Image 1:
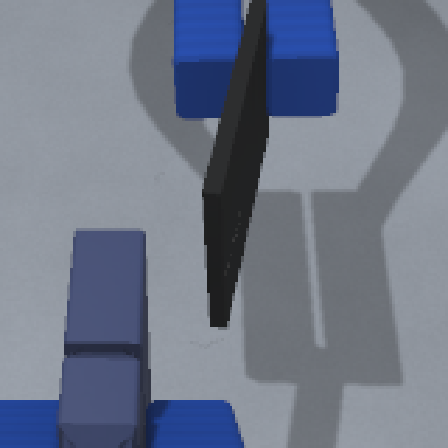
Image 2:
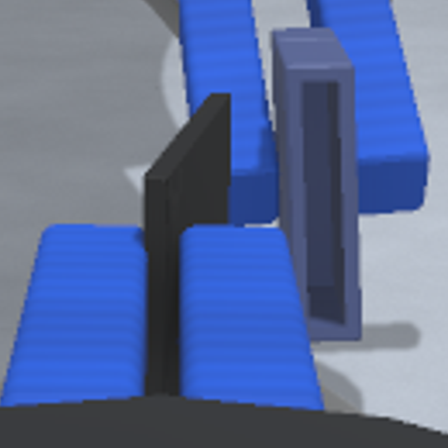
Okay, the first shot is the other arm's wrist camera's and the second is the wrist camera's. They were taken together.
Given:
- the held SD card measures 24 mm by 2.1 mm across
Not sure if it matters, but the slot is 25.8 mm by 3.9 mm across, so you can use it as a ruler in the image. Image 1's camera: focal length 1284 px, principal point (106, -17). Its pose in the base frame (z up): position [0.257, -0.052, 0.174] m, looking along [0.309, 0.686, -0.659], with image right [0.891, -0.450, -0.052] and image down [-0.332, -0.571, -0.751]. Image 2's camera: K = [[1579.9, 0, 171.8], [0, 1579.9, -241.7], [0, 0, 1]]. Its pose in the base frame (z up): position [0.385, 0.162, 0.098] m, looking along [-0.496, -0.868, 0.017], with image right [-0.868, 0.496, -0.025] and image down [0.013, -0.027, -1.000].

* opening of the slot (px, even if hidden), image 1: (115, 312)
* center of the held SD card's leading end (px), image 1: (214, 264)
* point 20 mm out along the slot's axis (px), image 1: (122, 174)
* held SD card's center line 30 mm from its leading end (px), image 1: (257, 79)
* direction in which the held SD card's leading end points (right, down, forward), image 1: [-0.25, 0.63, -0.73]
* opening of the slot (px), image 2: (323, 203)
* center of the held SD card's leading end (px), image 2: (219, 210)
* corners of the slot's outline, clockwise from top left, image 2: (300, 81), (338, 80), (346, 326), (308, 327)
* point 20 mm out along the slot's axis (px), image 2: (344, 265)
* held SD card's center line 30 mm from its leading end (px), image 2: (158, 315)
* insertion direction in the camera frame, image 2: [0.00, 0.00, 1.00]
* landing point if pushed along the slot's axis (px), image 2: (218, 195)
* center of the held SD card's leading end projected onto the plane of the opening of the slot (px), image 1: (215, 307)

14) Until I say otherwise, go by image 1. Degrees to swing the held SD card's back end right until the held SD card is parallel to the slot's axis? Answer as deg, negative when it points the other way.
-11

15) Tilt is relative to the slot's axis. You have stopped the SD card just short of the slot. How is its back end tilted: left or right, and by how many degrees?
Right, 11°

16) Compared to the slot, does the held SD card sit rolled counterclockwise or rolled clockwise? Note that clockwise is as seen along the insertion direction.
clockwise

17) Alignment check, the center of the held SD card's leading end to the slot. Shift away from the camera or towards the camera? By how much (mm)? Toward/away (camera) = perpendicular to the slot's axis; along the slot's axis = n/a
away, 2 mm

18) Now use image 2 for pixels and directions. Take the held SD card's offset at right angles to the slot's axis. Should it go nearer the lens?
No
